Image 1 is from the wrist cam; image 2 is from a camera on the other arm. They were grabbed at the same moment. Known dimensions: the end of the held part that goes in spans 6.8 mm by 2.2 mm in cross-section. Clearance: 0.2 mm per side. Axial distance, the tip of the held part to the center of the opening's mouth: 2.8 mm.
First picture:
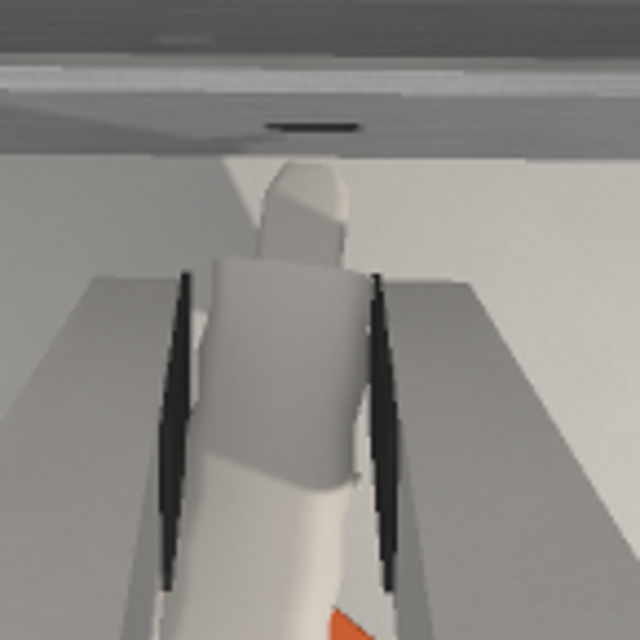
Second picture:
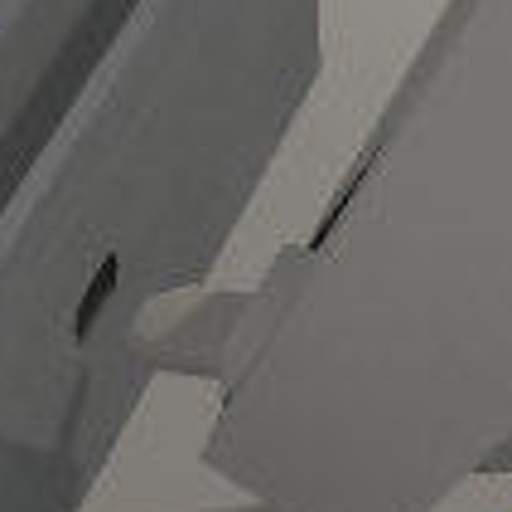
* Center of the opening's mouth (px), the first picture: (313, 127)
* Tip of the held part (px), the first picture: (312, 166)
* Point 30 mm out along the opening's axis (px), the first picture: (311, 524)
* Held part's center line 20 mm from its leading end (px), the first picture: (274, 420)
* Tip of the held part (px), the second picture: (139, 322)
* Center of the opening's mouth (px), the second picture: (96, 298)
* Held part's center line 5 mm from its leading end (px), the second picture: (210, 332)
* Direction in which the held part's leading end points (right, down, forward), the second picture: [-0.88, -0.17, 0.44]
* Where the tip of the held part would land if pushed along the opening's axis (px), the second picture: (97, 316)
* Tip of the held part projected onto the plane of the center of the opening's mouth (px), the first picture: (312, 131)
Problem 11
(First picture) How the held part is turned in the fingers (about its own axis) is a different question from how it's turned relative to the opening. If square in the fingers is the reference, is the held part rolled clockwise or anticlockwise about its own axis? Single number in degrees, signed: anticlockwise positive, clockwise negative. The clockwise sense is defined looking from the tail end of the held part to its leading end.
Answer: 9
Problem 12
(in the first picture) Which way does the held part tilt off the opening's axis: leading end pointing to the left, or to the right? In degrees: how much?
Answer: 8 degrees right
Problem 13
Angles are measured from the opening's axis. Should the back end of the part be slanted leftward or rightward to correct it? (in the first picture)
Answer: It should be slanted rightward.
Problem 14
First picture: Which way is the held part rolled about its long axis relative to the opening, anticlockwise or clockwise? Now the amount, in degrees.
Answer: 10 degrees anticlockwise
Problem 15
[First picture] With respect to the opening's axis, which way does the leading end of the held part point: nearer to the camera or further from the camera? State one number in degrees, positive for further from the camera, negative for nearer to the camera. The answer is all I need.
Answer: 7
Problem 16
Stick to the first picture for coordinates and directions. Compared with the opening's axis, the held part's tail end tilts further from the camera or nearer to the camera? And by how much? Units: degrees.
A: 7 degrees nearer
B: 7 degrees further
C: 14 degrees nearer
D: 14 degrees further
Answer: A
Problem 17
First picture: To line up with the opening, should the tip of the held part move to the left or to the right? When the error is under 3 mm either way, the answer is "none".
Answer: none
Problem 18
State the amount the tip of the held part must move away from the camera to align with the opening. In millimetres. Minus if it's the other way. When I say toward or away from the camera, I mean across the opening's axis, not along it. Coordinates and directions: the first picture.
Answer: -1
